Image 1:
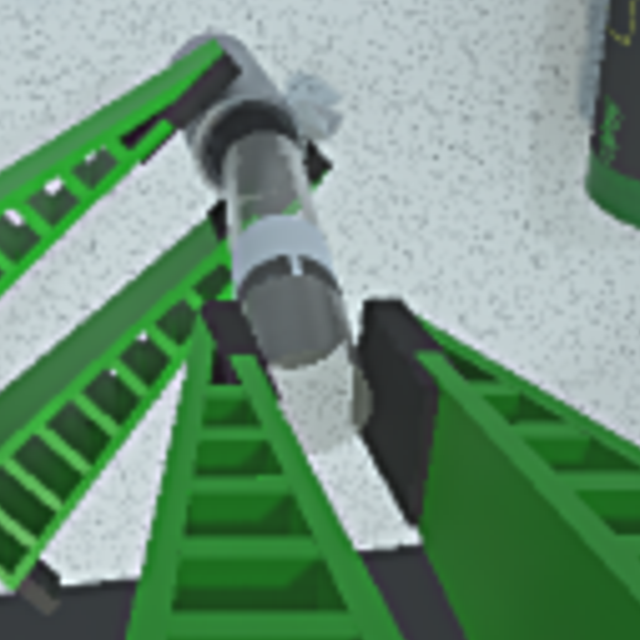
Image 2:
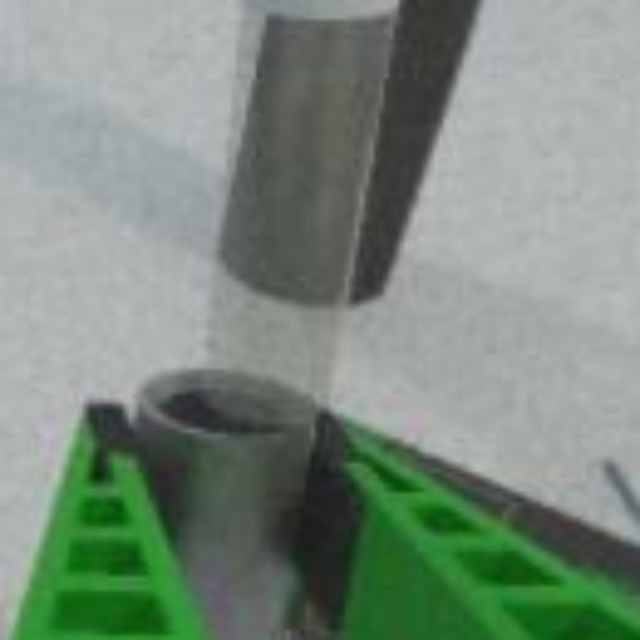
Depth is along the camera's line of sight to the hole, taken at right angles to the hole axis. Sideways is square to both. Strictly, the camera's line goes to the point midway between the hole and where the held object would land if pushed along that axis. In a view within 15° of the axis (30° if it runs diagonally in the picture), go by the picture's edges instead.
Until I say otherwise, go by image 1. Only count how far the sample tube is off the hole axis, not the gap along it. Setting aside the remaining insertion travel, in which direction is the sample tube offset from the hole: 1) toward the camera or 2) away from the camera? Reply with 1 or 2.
2
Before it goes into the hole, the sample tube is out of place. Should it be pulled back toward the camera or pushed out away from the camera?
Pulled back
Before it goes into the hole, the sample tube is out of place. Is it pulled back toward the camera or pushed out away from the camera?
Pushed out
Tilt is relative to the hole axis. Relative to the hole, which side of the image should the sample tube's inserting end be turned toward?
Left
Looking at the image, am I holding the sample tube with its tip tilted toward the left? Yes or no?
No
